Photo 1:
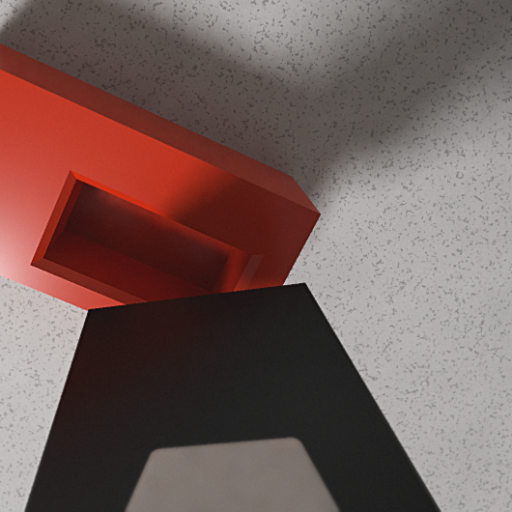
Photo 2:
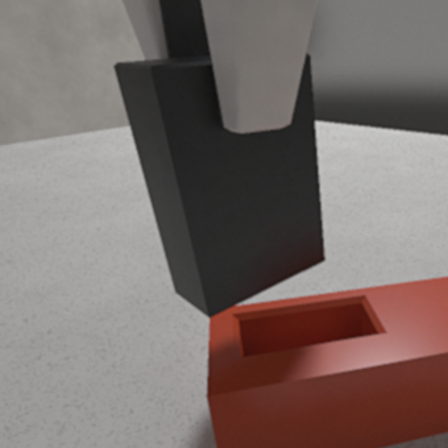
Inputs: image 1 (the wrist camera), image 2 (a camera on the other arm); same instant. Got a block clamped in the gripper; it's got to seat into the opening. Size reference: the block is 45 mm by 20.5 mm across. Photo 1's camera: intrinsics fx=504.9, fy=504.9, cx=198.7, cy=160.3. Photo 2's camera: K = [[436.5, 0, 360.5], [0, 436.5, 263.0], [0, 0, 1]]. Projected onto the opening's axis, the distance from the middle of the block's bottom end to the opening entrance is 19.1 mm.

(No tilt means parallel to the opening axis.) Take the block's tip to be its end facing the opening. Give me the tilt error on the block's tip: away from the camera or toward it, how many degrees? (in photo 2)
Away from the camera, 2°
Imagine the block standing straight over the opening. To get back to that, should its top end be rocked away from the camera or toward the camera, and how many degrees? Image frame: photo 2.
Away from the camera, 2 degrees.
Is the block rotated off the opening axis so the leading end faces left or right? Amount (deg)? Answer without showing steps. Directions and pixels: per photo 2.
2° right
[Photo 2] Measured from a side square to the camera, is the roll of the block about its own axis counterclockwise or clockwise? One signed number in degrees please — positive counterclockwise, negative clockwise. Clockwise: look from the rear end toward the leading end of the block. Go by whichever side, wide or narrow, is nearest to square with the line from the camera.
30
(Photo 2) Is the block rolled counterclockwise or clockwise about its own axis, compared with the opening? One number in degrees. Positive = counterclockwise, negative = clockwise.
31
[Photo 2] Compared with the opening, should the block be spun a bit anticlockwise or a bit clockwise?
clockwise
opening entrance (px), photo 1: (147, 259)
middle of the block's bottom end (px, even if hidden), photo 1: (202, 338)
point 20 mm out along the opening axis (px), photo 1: (138, 299)
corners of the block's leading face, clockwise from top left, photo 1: (93, 310), (300, 284), (306, 364), (106, 390)
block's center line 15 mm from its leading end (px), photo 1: (207, 383)
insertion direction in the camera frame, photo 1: [-0.01, -0.21, 0.98]
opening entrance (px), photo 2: (307, 323)
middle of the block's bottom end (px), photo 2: (254, 277)
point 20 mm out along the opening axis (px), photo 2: (304, 273)
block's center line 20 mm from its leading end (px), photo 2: (245, 222)
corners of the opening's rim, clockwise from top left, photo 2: (237, 316), (361, 298), (379, 330), (240, 353)
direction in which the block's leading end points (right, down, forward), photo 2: [0.02, 0.88, 0.48]
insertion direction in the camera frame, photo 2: [-0.01, 0.89, 0.45]
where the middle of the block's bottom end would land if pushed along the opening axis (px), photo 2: (260, 325)
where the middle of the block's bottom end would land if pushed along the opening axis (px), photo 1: (201, 295)
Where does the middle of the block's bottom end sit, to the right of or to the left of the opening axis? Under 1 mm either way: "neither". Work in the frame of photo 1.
right
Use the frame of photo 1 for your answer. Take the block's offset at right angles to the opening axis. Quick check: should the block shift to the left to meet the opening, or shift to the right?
It should shift to the left.
